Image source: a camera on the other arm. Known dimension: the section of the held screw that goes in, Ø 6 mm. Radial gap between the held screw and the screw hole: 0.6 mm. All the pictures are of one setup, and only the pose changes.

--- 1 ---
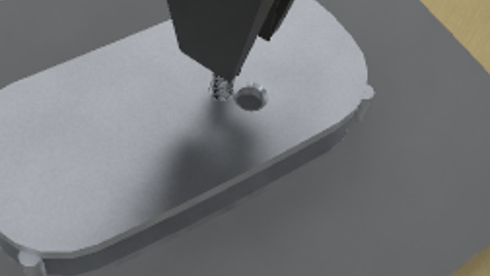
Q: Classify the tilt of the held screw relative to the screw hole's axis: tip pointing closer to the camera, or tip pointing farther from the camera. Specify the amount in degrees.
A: 0°
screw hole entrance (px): [250, 96]
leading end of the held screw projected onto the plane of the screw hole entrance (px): [220, 92]

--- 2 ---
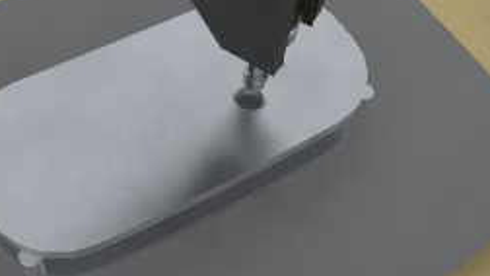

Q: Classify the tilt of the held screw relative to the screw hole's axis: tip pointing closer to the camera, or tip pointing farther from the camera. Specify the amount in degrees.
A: farther, 3°
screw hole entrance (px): [250, 96]
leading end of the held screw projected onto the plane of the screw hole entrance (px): [250, 95]
